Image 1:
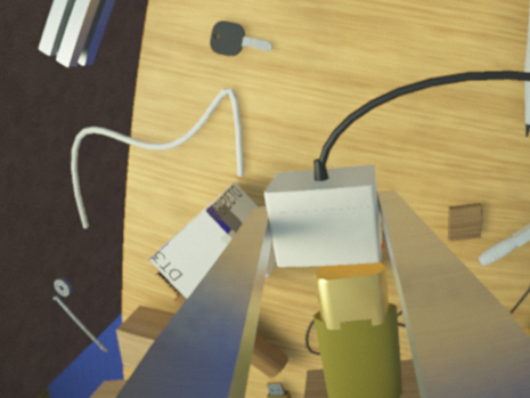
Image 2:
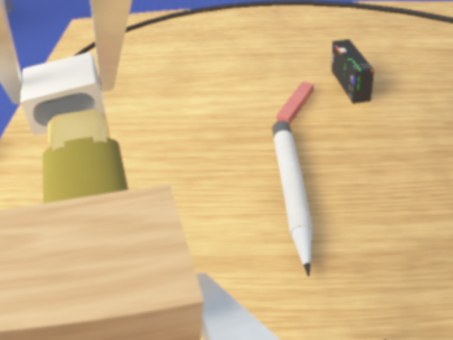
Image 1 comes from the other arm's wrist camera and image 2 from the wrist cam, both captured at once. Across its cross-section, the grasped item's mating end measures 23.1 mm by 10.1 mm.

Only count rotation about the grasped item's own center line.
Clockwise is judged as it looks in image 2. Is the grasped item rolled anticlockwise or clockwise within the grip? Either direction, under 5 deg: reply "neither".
neither
